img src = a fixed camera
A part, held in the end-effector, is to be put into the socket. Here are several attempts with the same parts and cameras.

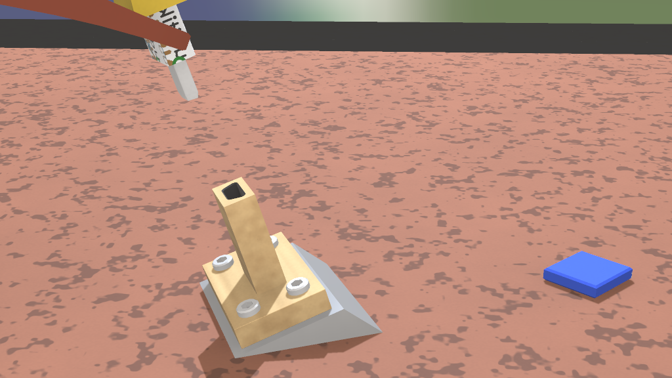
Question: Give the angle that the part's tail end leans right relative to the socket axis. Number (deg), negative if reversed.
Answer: -0.9
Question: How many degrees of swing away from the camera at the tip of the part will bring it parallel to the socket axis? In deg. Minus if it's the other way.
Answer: 0.6
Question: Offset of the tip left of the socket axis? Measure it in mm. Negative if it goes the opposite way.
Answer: 2
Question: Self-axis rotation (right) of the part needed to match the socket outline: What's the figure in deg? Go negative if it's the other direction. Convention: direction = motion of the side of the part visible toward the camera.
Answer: -7.1
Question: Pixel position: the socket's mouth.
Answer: x=232, y=191

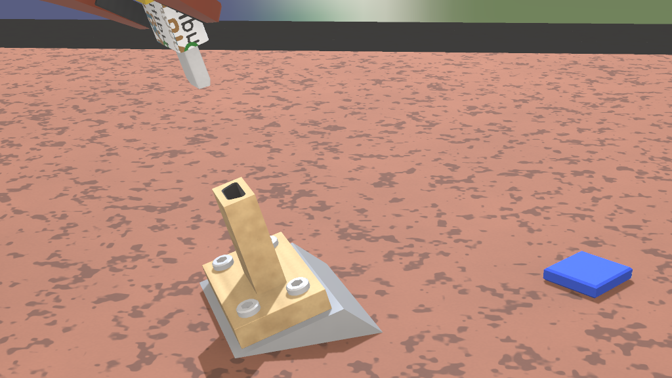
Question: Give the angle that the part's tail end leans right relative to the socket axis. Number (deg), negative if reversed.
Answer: -1.2
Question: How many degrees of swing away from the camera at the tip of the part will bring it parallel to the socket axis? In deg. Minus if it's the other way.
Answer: -3.8
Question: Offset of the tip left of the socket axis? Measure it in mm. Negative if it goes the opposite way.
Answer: -2
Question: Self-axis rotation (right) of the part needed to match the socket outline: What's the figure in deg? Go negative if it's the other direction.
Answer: -9.3
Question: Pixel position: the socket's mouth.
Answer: x=232, y=191

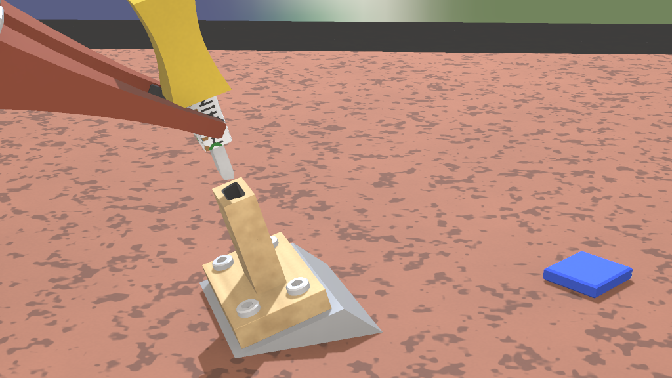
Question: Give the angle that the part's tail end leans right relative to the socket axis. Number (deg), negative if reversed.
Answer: 0.0
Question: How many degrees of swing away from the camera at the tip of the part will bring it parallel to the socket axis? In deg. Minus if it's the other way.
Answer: 0.0
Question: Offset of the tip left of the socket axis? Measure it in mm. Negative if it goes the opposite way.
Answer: 0
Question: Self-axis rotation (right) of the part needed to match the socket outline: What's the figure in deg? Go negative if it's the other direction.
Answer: 0.0
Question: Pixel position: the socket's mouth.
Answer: x=232, y=191
